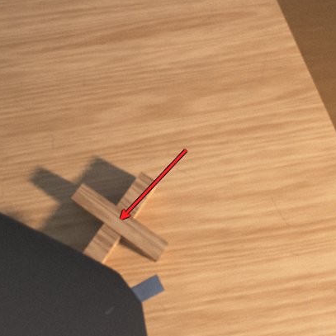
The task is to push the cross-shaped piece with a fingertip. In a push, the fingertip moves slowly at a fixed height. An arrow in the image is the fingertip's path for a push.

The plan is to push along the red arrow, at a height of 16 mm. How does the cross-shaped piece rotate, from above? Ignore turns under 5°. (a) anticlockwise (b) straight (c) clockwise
b
